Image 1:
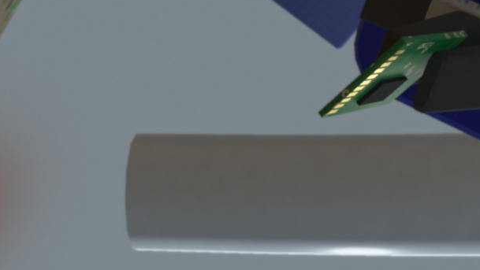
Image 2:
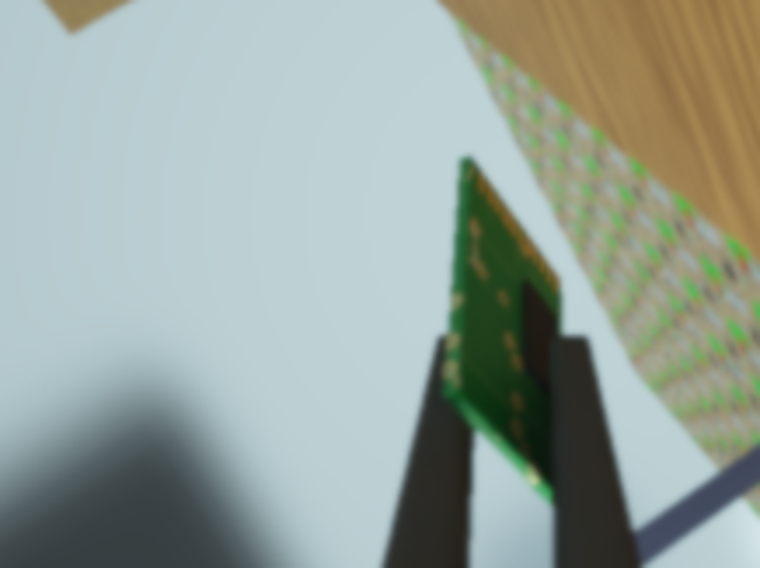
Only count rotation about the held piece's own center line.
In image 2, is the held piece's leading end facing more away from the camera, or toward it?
away
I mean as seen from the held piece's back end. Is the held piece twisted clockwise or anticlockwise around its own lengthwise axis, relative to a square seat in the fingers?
anticlockwise
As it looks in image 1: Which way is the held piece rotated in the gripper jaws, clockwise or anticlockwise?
clockwise
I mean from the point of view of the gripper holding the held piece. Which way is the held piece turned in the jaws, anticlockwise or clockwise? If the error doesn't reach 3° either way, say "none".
anticlockwise
